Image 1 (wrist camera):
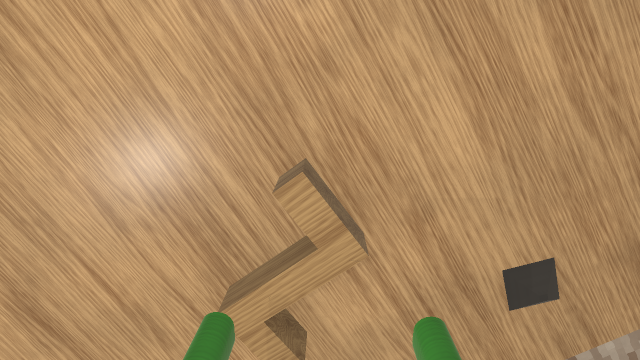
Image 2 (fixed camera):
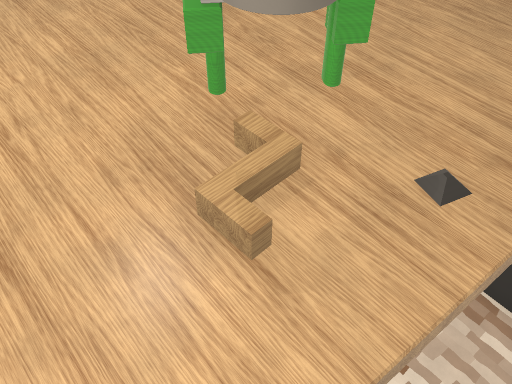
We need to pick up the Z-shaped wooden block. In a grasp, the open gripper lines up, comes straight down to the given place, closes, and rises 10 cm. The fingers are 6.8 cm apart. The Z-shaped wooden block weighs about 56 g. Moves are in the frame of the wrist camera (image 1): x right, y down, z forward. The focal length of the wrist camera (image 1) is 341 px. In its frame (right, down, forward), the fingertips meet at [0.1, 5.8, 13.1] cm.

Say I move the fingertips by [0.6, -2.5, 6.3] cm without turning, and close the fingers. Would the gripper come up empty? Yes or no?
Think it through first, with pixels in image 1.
Open fingertips: [272, 238] and [392, 240]
Their height above the table: 1.6 cm
Way in: clear.
The fingers overlap it by 1.2 cm from their tips.
Width at the pads: 3.4 cm
Once gripped, the pads press on it about 25° from head-on.
Weight: about 56 g
Center of mass: [292, 272], 3.5 cm horizontally from the middle of where it's gripped
The pads can hold that.
Answer: No

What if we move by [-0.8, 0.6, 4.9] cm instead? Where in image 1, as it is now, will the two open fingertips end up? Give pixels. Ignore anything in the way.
[243, 300] and [372, 303]

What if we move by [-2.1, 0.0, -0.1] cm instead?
[180, 330] and [357, 334]

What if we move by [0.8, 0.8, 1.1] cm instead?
[260, 338] and [424, 342]
